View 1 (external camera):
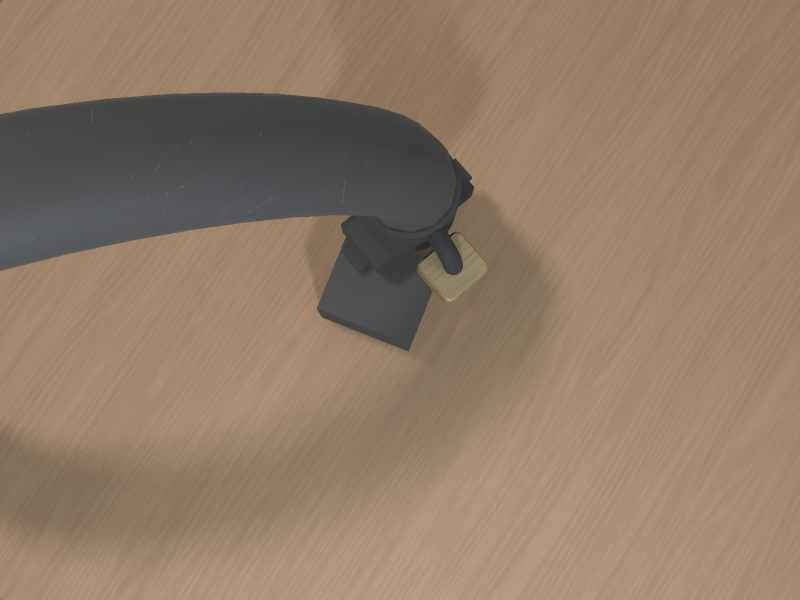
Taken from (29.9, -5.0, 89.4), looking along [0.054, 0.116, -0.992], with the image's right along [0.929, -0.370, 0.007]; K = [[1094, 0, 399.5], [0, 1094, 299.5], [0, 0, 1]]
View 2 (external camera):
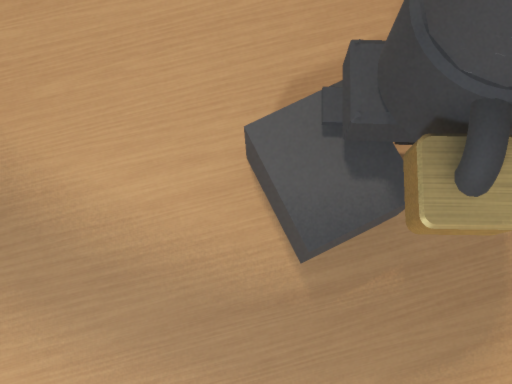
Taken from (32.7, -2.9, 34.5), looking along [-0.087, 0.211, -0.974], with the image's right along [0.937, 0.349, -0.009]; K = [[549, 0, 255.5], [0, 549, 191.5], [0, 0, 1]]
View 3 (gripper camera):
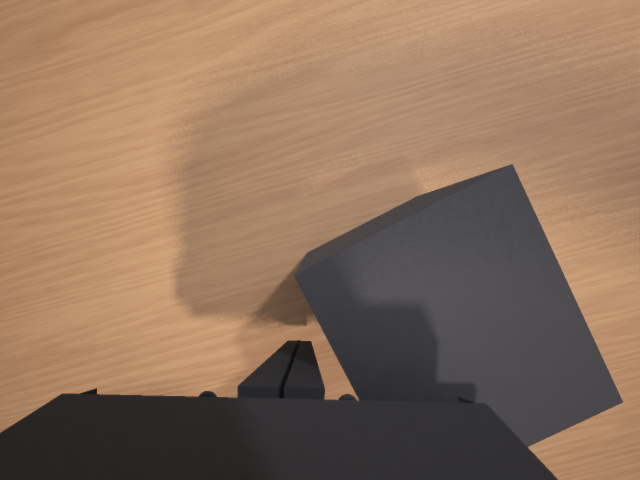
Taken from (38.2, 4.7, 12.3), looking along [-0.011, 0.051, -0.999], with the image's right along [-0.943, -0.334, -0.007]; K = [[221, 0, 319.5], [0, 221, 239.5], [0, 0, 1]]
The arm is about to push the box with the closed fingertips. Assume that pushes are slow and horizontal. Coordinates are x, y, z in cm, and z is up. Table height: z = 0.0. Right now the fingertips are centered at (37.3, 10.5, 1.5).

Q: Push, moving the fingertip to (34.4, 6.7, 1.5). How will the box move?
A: It slides, and turns clockwise by about 25° (seen from above).

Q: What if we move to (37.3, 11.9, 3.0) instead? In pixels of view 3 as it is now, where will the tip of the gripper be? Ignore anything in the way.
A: (285, 391)
